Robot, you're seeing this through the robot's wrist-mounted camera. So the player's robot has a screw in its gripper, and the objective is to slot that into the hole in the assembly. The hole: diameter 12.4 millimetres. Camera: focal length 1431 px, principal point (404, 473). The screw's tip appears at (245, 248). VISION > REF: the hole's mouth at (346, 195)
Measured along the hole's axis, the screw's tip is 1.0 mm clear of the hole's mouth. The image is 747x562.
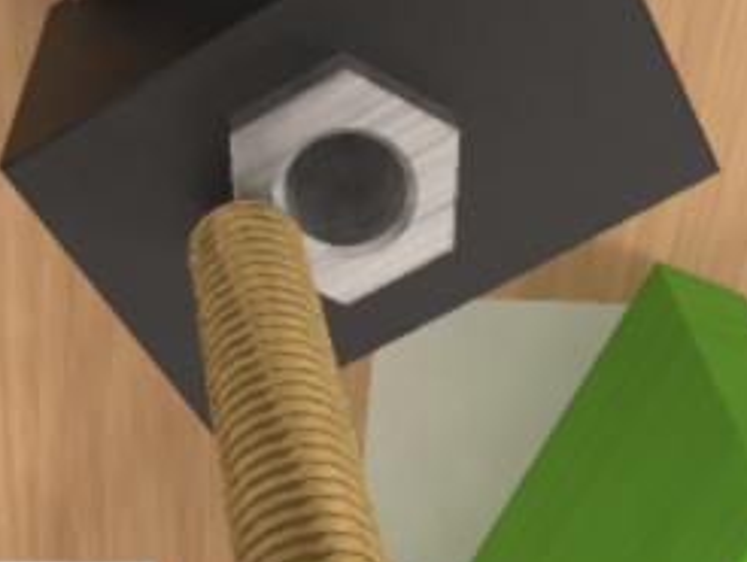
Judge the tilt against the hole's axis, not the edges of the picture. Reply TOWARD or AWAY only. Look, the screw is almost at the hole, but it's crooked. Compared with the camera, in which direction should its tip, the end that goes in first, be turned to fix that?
AWAY
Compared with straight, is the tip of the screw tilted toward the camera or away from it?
The tip is tilted 6° toward the camera.
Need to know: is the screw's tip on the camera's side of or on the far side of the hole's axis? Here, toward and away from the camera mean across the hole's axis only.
Far side
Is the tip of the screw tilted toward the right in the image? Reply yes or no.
no
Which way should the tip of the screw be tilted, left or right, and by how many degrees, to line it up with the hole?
Right, 6 degrees
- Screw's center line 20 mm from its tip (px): (270, 371)
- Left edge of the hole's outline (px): (283, 198)
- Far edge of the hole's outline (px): (348, 251)
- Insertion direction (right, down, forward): [-0.09, -0.60, 0.80]
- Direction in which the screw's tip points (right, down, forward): [-0.19, -0.67, 0.72]
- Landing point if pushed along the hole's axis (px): (245, 243)
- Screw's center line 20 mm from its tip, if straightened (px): (245, 354)
